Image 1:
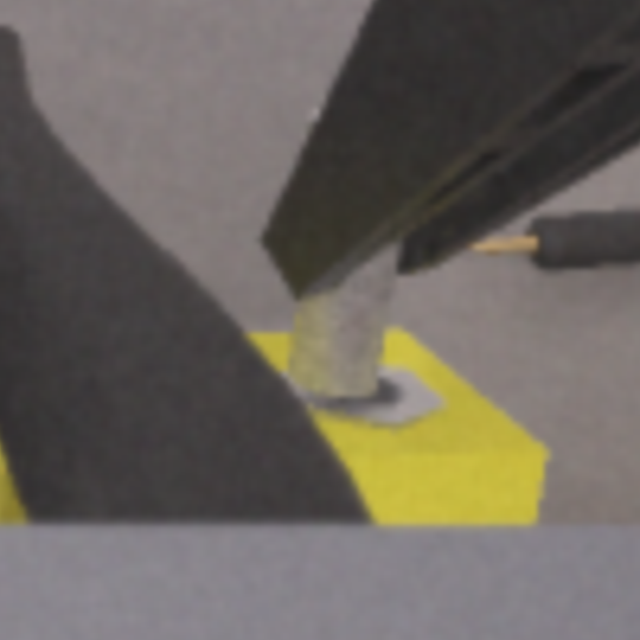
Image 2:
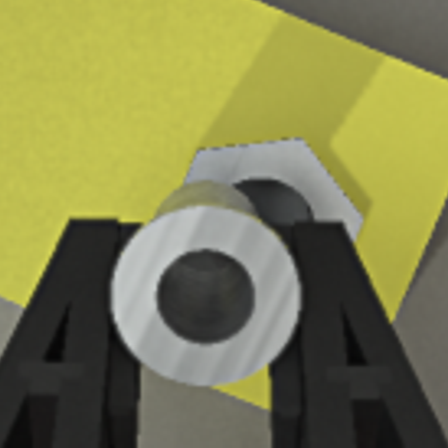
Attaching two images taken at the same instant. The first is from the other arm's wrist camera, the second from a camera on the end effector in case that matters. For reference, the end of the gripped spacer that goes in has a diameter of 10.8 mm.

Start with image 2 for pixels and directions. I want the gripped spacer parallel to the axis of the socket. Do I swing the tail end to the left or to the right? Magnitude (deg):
0.0°
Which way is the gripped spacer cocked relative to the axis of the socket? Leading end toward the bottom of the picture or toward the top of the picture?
Up
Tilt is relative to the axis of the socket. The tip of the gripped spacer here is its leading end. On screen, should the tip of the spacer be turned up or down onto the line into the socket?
down
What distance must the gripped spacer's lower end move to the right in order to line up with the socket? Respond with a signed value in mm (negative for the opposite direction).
+5.4
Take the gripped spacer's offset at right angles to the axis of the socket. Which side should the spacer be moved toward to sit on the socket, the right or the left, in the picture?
right
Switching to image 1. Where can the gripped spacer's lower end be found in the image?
(331, 378)
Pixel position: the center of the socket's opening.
(360, 388)
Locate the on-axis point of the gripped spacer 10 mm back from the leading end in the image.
(344, 302)
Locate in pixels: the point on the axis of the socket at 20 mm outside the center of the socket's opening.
(380, 234)
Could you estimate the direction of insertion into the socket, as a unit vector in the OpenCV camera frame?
[-0.06, 0.96, 0.28]
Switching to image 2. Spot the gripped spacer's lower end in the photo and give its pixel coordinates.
(206, 233)
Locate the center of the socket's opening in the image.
(260, 232)
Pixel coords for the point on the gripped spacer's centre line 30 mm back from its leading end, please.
(205, 291)
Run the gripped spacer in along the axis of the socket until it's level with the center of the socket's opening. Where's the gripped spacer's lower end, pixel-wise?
(206, 231)
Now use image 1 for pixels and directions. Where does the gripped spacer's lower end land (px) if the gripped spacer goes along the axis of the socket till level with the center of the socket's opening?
(329, 396)
